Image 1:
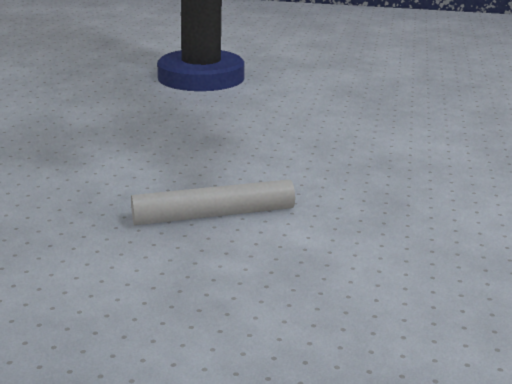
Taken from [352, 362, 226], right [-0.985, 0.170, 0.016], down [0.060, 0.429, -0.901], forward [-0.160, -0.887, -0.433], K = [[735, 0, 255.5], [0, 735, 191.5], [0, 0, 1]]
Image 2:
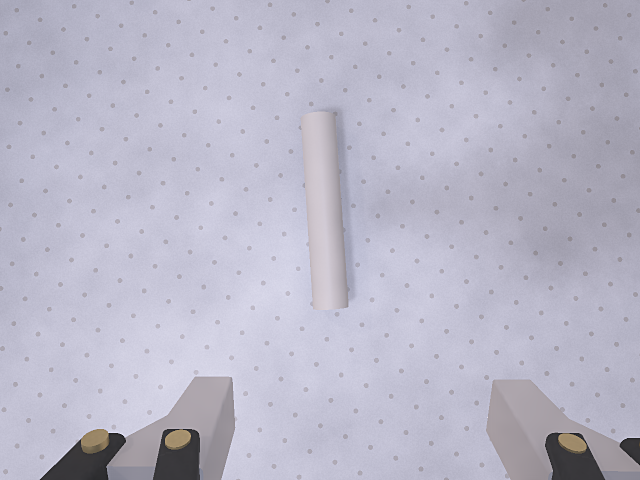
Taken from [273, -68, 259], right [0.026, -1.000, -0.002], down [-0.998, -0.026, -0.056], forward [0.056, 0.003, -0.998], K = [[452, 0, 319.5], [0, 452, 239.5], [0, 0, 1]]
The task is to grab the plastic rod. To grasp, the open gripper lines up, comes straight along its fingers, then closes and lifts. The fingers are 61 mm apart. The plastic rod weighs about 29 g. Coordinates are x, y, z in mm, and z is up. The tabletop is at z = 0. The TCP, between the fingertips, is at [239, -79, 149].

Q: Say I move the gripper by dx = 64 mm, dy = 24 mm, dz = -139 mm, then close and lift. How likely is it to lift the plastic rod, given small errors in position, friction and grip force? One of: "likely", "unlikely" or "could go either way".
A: likely

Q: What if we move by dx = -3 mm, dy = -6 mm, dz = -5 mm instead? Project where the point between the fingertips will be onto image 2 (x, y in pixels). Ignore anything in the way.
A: [385, 411]

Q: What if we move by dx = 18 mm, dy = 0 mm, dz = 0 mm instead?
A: [363, 327]
